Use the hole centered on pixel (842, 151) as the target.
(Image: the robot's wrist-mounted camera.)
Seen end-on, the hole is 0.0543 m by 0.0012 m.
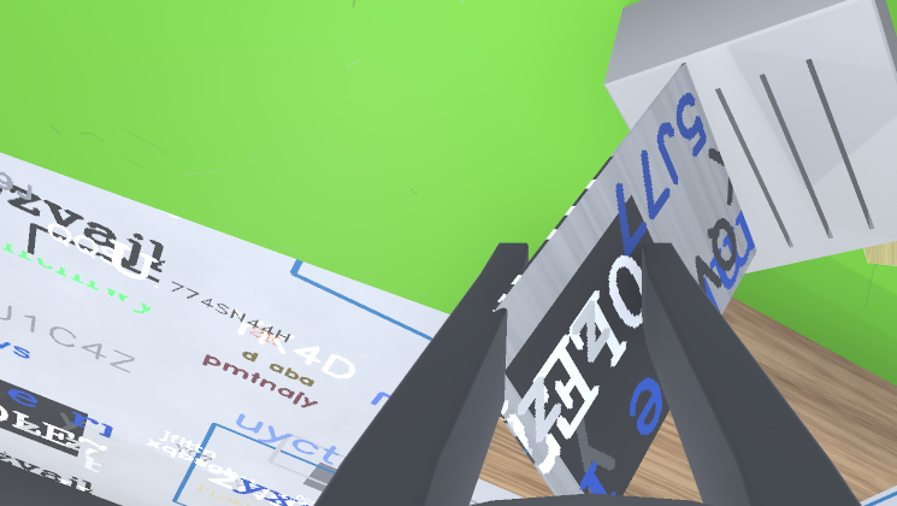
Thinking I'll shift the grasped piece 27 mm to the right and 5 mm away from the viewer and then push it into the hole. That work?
Not yet. Swing the grasped piece's back end 20° to the right, pivoting on its tip. Then make that move, and guide it straight in.
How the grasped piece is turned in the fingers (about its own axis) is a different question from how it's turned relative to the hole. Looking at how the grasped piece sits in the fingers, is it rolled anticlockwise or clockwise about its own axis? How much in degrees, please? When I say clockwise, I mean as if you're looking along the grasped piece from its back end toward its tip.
anticlockwise, 27°
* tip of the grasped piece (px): [722, 163]
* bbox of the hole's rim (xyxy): [807, 62, 873, 226]
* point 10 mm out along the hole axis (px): [845, 178]
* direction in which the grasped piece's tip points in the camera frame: [0.48, -0.66, 0.57]
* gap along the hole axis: 10 mm
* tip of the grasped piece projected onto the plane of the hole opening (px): [724, 137]
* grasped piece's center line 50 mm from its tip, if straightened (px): [710, 330]
